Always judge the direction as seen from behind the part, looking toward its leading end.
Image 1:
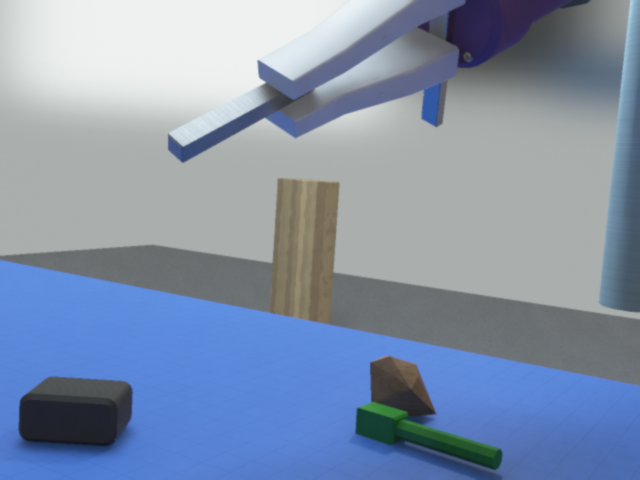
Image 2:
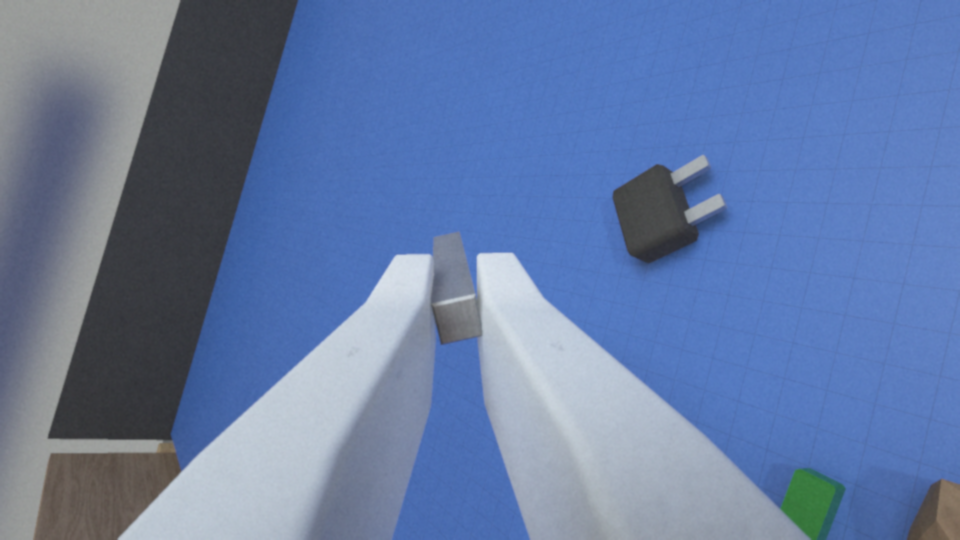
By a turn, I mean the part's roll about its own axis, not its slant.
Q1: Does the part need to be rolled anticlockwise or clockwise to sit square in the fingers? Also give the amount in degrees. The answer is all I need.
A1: clockwise, 11°
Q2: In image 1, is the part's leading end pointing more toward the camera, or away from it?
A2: toward
